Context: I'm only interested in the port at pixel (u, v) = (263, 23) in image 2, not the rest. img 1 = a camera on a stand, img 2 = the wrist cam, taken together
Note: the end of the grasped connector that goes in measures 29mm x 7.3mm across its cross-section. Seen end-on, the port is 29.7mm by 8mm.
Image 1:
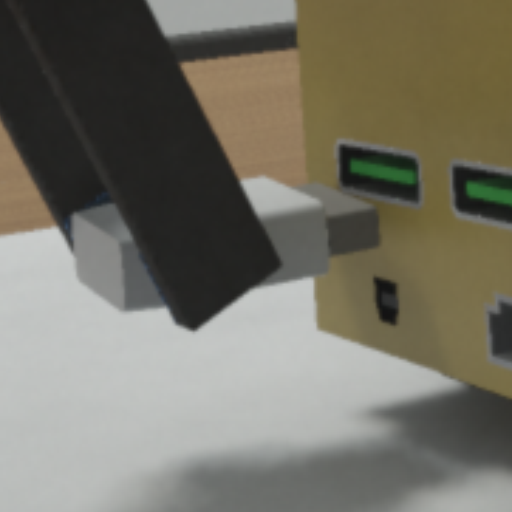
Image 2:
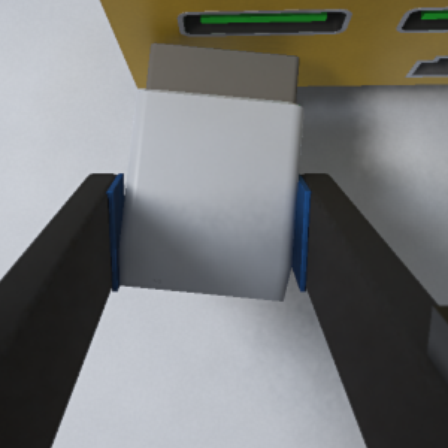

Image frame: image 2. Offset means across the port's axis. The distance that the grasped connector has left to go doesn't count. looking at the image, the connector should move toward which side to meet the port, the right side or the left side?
the right side
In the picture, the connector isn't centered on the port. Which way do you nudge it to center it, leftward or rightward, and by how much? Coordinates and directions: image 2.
Rightward, 7.4 mm
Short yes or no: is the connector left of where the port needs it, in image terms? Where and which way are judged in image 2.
Yes
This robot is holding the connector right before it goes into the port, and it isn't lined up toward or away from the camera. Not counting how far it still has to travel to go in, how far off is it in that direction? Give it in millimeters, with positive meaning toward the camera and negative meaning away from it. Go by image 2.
-7.6 mm
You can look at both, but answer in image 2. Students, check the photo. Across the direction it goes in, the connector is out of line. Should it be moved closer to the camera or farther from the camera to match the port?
Closer
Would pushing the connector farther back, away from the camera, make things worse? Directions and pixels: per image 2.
Yes
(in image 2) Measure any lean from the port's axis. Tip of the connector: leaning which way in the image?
Right
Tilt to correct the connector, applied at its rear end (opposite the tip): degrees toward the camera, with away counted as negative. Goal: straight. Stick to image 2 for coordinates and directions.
1.5°
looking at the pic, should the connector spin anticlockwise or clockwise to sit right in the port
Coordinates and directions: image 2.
anticlockwise
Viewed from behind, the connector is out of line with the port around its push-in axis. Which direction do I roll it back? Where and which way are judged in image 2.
Counterclockwise
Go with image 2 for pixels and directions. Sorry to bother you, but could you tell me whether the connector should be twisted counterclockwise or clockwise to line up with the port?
Counterclockwise
